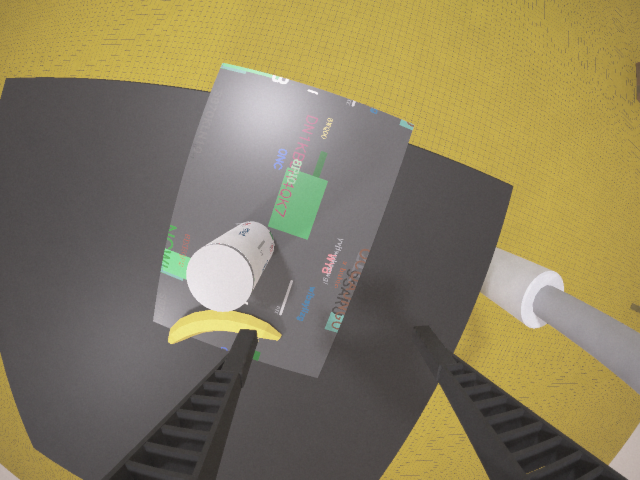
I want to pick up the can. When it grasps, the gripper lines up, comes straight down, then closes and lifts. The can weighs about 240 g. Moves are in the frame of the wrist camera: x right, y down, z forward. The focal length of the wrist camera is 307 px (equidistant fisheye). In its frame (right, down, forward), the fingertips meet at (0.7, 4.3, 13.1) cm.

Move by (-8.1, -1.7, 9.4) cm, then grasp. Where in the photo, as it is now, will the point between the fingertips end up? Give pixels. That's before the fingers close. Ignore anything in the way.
(223, 273)

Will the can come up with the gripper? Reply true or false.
true

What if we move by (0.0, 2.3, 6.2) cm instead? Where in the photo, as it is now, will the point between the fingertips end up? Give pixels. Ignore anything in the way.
(330, 339)

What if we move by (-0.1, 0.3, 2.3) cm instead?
(331, 327)
